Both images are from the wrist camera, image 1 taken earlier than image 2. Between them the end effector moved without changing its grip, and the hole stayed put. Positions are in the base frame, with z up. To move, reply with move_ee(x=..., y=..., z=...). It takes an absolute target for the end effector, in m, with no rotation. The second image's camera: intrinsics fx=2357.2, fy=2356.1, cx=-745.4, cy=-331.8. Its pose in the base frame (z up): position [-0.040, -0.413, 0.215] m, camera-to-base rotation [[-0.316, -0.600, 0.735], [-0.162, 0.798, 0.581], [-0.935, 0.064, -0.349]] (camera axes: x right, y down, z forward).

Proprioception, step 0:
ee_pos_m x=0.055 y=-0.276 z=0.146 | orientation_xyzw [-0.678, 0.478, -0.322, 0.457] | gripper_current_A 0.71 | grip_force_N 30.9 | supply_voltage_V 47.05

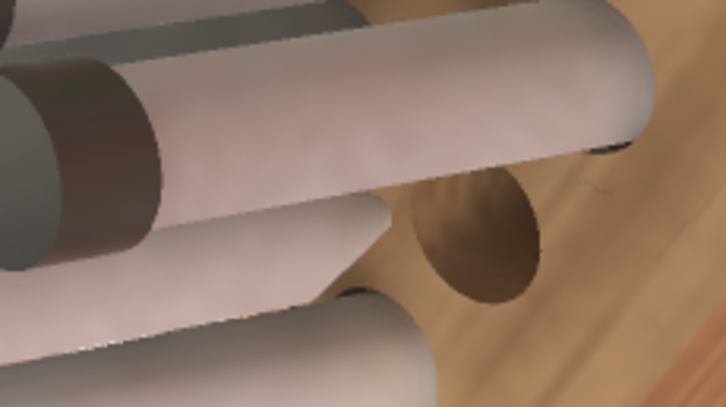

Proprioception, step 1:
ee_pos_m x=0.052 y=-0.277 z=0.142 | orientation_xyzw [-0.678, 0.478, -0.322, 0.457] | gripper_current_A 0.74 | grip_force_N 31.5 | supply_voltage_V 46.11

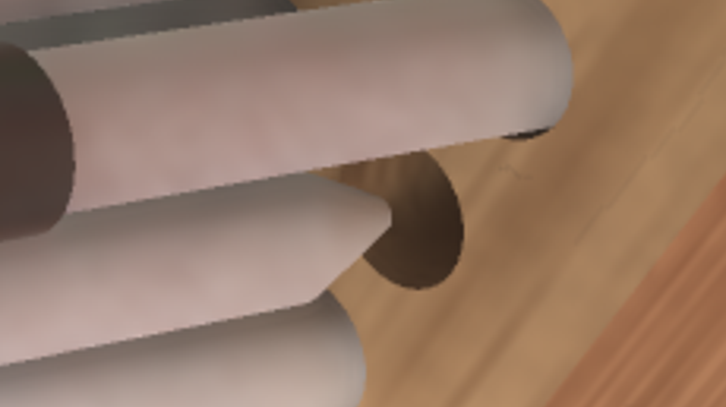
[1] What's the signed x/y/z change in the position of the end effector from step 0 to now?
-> x=-0.003 y=-0.001 z=-0.004
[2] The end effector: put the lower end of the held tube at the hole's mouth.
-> move_ee(x=0.052, y=-0.277, z=0.140)
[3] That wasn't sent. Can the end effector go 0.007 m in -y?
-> move_ee(x=0.052, y=-0.284, z=0.142)
